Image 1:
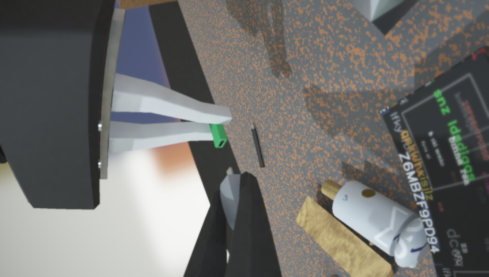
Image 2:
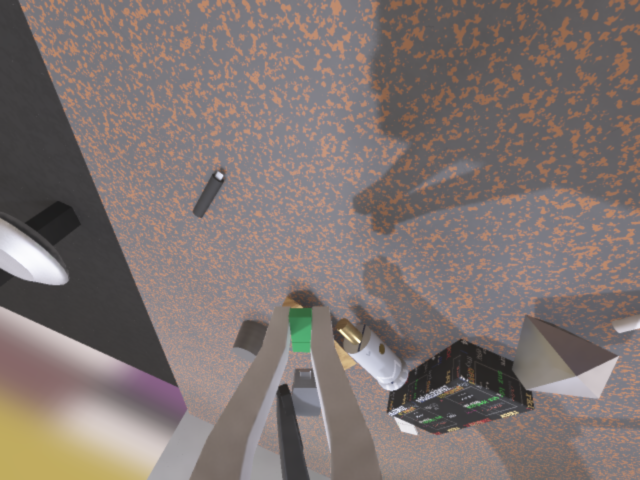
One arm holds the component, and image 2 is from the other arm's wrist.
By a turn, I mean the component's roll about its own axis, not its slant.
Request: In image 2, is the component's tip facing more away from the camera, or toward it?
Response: toward
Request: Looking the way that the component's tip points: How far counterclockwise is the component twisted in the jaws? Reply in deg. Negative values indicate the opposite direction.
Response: 23
